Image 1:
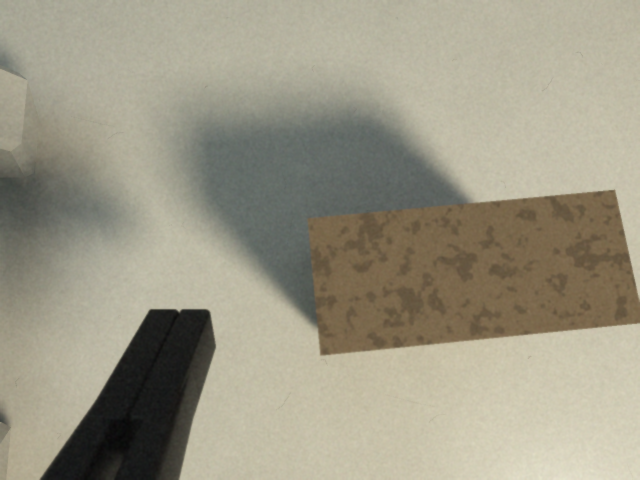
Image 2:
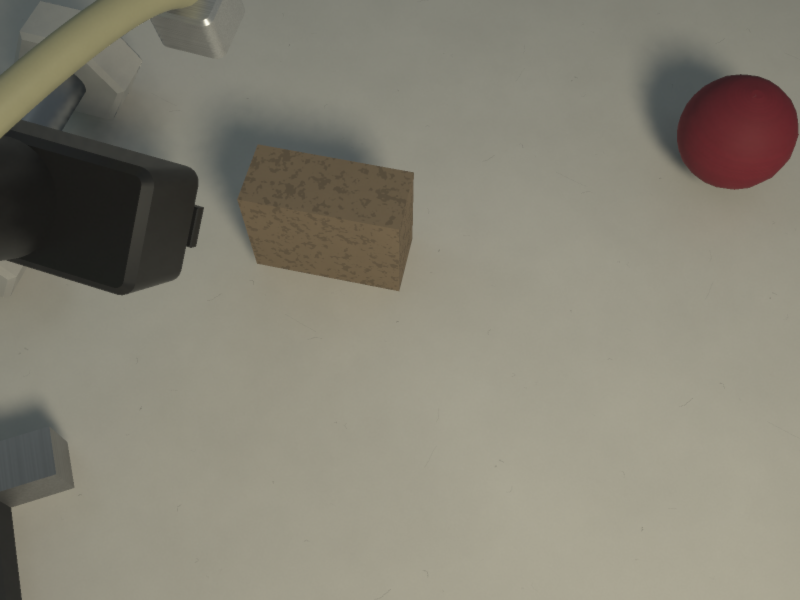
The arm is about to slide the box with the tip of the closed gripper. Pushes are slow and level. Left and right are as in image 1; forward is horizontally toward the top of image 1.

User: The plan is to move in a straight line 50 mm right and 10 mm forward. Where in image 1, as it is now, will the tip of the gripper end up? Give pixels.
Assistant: (356, 292)

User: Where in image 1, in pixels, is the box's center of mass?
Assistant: (434, 276)

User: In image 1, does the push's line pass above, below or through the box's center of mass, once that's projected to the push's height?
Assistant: Through it

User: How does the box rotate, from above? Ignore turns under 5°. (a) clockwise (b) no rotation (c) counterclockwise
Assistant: b
